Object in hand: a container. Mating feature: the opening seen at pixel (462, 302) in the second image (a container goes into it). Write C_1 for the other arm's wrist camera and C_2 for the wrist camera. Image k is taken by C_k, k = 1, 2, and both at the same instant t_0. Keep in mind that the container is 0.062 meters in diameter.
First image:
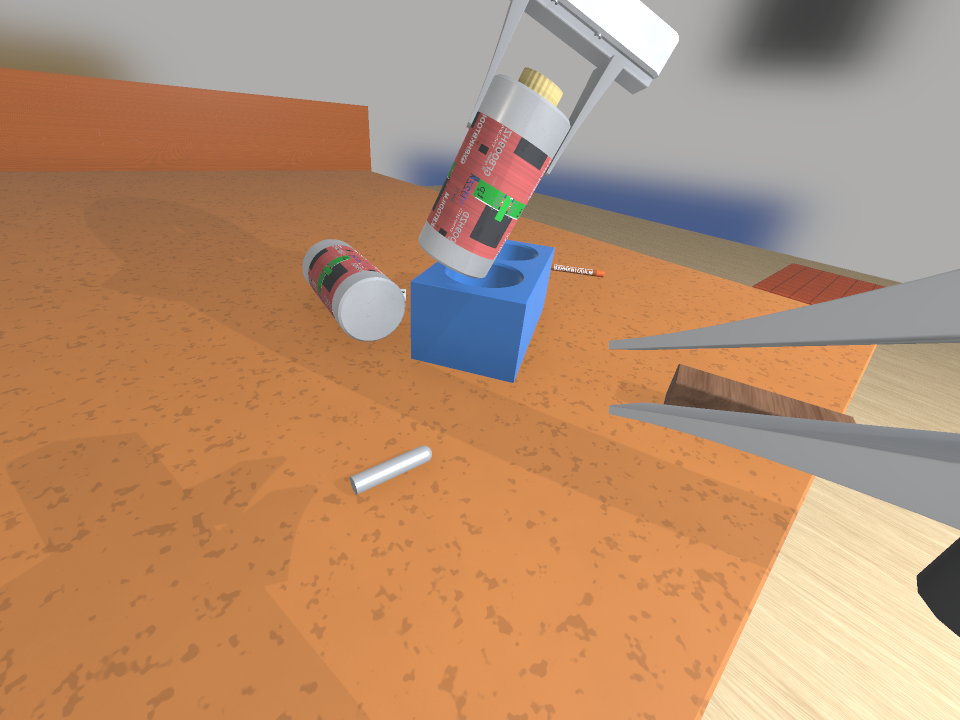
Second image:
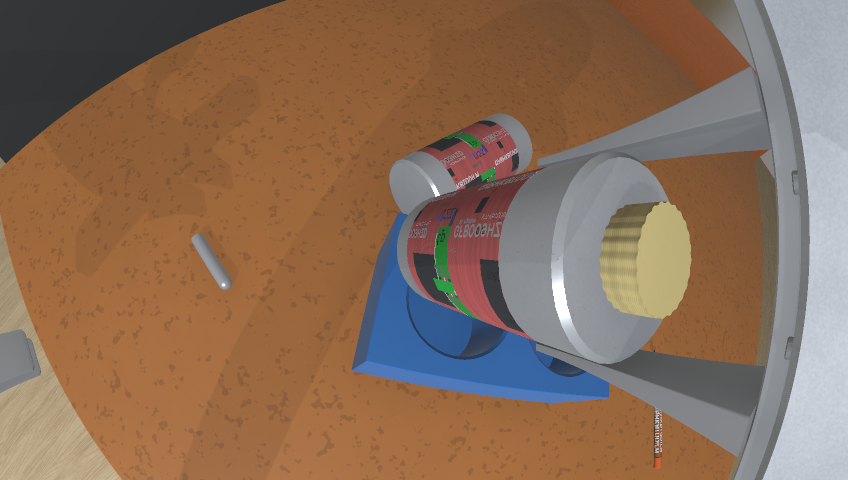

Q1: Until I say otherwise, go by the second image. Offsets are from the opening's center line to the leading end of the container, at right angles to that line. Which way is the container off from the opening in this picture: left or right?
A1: left
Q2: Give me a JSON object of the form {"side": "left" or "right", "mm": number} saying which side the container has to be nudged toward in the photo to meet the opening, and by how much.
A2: {"side": "right", "mm": 14}
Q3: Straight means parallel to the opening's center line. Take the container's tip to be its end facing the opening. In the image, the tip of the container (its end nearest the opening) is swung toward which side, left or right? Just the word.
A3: left
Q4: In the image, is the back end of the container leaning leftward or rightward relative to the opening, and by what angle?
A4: Rightward, 6.1°
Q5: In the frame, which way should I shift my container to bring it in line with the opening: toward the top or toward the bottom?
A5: bottom
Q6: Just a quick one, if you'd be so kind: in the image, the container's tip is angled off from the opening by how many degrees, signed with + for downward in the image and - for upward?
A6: -23.3°
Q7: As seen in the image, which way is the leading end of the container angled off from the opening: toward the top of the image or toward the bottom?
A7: top
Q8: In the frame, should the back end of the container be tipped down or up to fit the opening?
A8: up
